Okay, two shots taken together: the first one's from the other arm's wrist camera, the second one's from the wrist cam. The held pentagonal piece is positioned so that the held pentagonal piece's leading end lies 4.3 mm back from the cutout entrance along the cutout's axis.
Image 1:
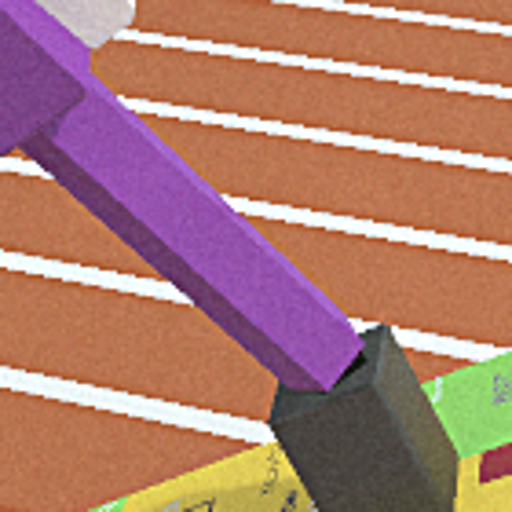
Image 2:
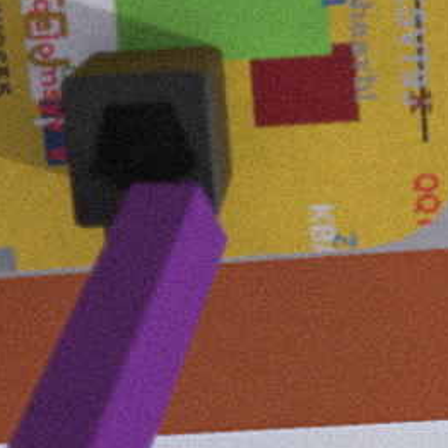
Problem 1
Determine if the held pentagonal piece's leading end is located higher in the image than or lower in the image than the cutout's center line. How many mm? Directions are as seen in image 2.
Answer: lower, 5.7 mm
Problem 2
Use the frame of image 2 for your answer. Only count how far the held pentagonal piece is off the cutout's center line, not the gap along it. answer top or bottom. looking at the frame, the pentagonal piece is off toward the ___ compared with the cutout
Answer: bottom
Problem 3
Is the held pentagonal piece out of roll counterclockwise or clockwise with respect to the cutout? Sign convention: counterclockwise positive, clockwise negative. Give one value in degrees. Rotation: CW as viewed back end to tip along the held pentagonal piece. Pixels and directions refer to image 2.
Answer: 0
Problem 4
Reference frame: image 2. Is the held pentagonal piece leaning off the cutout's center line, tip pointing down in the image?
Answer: no
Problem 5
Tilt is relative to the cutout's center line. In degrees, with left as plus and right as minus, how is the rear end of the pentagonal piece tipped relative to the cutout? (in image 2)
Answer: +8°
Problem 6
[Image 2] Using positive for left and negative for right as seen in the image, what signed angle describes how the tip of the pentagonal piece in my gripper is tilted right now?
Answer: -8°
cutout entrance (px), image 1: (327, 371)
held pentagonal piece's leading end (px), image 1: (325, 356)
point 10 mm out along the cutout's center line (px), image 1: (283, 292)
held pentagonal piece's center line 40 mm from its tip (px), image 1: (56, 108)
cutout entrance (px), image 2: (140, 150)
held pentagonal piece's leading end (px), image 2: (172, 224)
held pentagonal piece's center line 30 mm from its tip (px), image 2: (80, 440)
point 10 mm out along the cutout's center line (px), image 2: (127, 171)
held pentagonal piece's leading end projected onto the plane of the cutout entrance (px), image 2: (176, 214)
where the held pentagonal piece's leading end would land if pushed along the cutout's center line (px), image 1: (344, 390)
